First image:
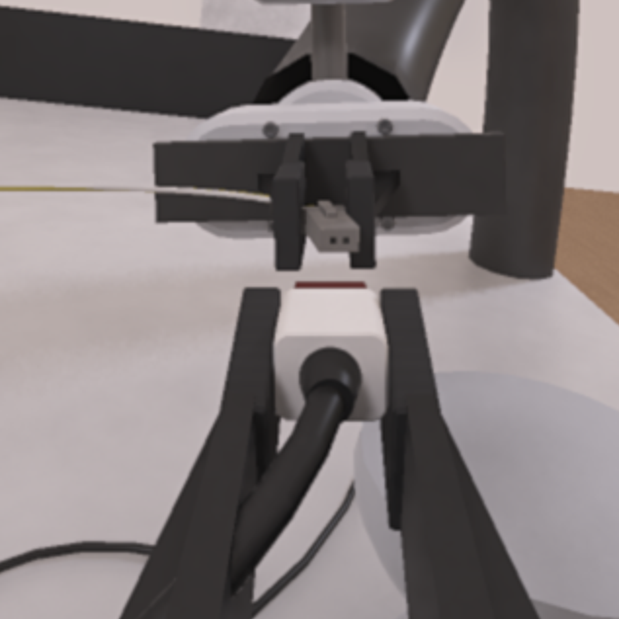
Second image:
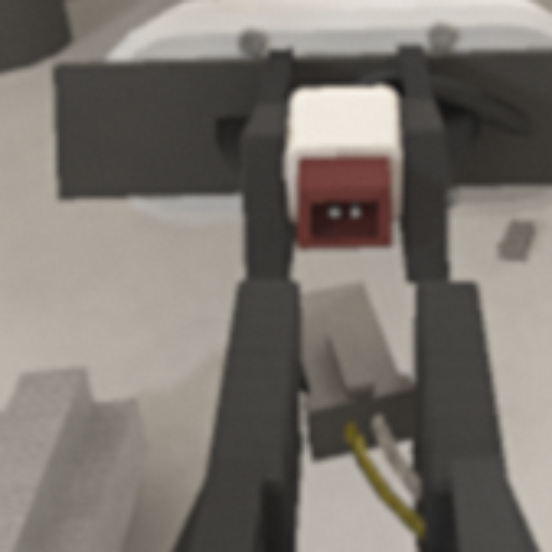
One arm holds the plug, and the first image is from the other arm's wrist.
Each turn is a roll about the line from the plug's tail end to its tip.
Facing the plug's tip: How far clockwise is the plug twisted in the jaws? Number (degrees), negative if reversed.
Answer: 4
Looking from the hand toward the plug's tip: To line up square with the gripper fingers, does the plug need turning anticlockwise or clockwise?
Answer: Clockwise
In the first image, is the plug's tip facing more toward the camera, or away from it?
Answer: Toward
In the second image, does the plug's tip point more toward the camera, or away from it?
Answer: Away
